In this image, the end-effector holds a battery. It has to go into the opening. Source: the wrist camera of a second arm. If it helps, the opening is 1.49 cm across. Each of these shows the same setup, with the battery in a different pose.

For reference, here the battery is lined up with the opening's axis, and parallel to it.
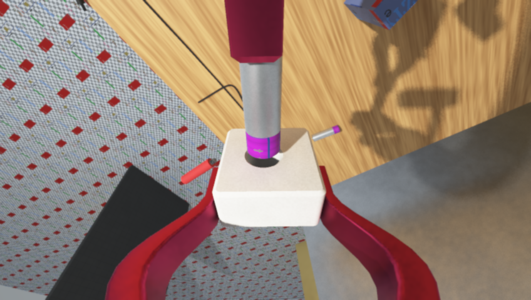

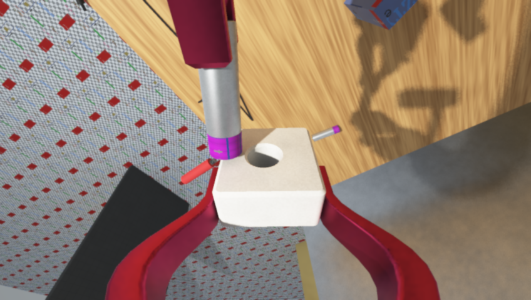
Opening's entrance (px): [263, 154]
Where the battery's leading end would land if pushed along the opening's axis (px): [226, 154]
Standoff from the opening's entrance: 1.3 mm

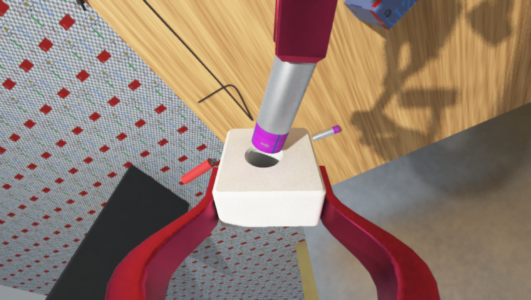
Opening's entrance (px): [263, 154]
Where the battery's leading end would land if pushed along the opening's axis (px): [267, 150]
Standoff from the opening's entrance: 4.0 mm

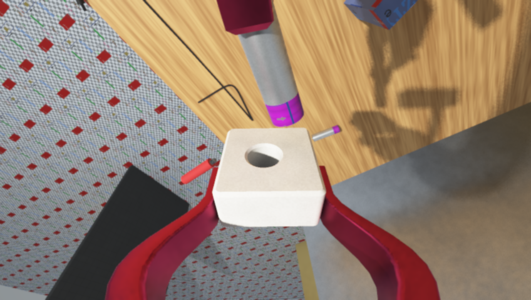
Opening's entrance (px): [263, 154]
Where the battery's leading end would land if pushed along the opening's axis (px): [286, 143]
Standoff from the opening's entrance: 13.8 mm

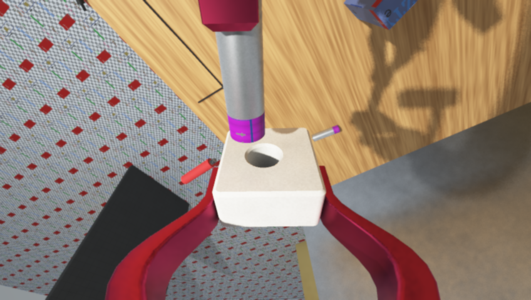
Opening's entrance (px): [263, 154]
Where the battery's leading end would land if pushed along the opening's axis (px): [249, 155]
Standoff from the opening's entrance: 11.4 mm

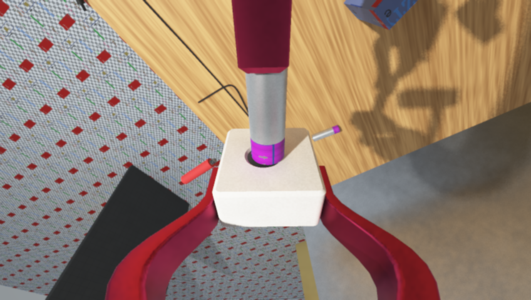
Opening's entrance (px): [263, 154]
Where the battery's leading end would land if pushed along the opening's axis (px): [267, 155]
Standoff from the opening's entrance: 0.6 mm
